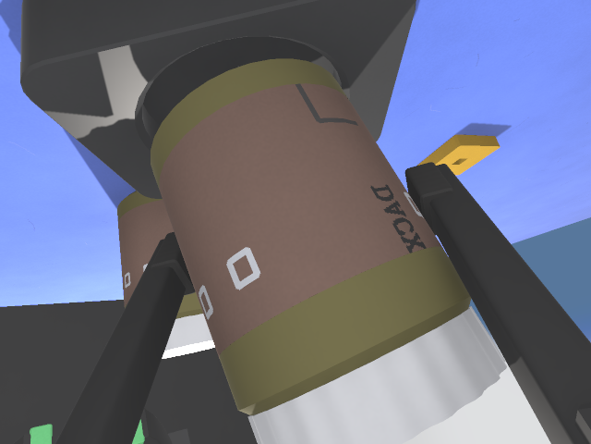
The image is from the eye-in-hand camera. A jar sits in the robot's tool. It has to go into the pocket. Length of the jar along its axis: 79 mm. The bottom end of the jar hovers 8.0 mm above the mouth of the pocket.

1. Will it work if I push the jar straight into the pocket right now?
Not yet. Swing the jar's tail end 11° to the left and 2° further from the camera, pivoting on its leading end. Move the jar 4 mm further from the camera. Then guide it straight in.

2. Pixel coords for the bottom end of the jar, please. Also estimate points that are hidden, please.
[250, 137]

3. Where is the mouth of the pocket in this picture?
[248, 122]

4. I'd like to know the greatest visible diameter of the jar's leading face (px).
188 px

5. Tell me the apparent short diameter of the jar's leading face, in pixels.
113 px

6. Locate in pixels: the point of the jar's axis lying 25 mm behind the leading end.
[285, 208]

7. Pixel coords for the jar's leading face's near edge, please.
[234, 68]

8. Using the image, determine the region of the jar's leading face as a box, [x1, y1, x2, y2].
[156, 60, 332, 190]

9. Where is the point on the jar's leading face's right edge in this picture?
[332, 105]

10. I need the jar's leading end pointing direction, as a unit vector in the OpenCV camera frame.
[-0.42, -0.84, 0.34]

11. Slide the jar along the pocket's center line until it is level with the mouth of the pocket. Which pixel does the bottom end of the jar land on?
[245, 114]
